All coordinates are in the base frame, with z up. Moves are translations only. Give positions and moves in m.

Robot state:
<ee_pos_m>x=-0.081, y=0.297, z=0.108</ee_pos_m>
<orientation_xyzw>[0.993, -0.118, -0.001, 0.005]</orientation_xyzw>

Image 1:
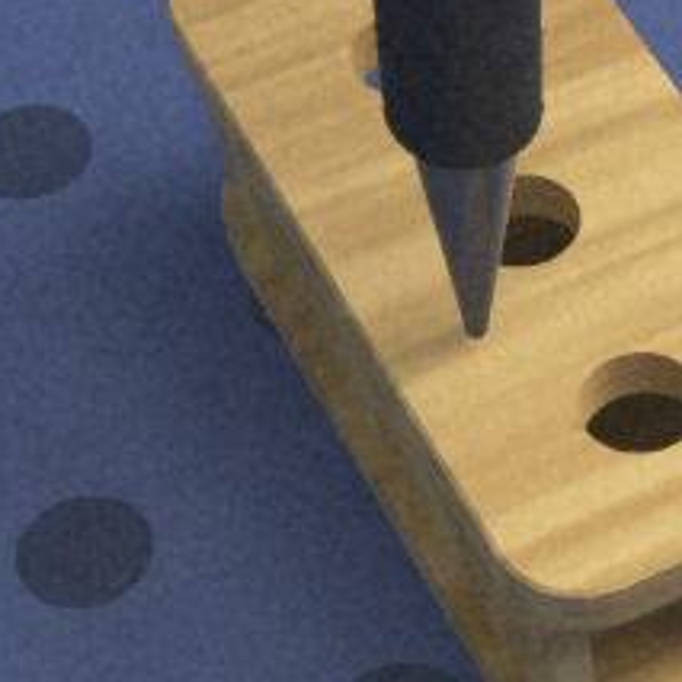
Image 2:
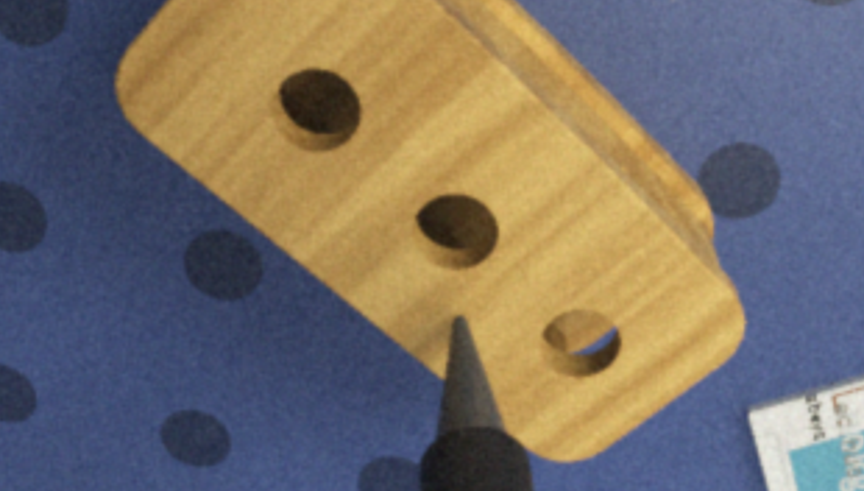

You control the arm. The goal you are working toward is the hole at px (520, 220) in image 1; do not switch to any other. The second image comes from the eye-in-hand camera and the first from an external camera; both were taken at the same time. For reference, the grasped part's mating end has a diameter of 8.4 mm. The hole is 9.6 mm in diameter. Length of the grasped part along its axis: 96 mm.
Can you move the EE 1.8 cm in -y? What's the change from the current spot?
x=0.000, y=-0.018, z=0.000
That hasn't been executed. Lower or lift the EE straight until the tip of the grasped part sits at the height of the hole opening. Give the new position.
x=-0.081, y=0.297, z=0.108
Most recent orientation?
[0.993, -0.118, -0.001, 0.005]
